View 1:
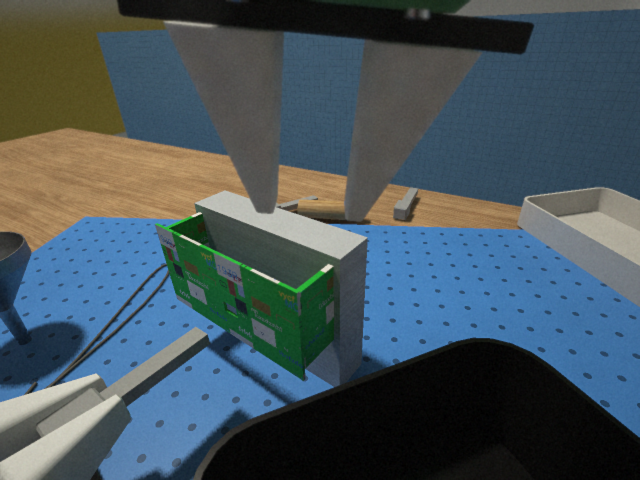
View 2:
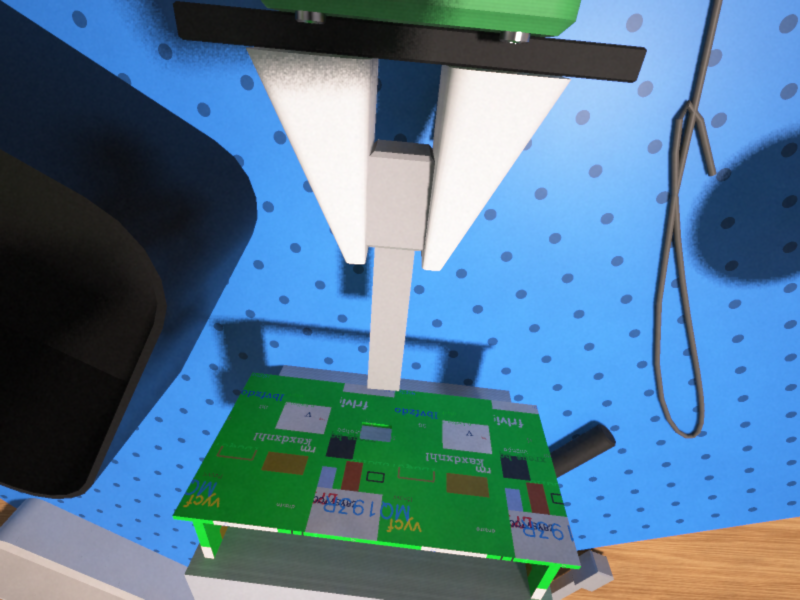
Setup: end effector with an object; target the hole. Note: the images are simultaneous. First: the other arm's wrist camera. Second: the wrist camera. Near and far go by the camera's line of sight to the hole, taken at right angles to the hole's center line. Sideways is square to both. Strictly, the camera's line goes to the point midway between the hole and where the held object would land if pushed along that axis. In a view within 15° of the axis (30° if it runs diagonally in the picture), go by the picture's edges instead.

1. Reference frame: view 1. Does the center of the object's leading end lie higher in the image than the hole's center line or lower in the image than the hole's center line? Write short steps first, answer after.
Leading end at (203, 335), hole at (230, 309)
Gap along the axis ≈ 18.7 mm
Pushed straight in, it lands at (230, 315)
Its miss has a component of 4.8 px down in the image
Scale that way ≈ 1.8 px/mm
Offset = 4.8 / 1.8 = 2.7 mm
Answer: lower

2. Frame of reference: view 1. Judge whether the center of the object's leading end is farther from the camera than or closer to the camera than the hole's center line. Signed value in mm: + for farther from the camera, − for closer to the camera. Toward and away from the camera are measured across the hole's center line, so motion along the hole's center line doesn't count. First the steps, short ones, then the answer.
View 1: leading end at (203, 335), hole at (230, 309)
View 2: leading end at (383, 382), hole at (376, 431)
Let g be the gap along the axis, d the offset away from view 1's camera, and s the offset downward in view 1
s ≈ 2.7 mm
In view 1 it looks 18.7 mm out along the axis: 0.91 g + 0.42 d = 18.7
In view 2 it looks 1.3 mm across the axis (right is positive): 0.75 d - 0.66 s = 1.3
Solving: g = 18.7 mm, d = 4.1 mm
Answer: 4.1

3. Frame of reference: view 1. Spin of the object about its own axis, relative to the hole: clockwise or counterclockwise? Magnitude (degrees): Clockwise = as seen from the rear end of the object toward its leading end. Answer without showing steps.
3° counterclockwise

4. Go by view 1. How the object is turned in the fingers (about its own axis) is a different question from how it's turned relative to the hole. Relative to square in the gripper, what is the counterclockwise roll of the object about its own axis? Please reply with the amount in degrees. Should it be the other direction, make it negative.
0

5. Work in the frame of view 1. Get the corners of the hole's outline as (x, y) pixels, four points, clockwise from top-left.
(223, 301), (235, 308), (237, 318), (225, 310)

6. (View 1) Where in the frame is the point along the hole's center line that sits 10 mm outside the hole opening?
(215, 319)

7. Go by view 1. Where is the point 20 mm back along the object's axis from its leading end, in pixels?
(169, 359)

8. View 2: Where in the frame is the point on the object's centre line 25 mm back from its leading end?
(388, 319)

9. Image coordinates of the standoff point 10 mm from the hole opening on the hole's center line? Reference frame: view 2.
(377, 411)

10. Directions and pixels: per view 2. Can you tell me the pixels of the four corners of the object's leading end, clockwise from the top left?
(369, 373), (399, 376), (399, 390), (367, 388)

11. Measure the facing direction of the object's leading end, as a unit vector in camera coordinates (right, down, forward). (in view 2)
[-0.08, 0.84, 0.54]

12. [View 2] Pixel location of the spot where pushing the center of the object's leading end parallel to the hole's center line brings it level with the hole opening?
(380, 421)
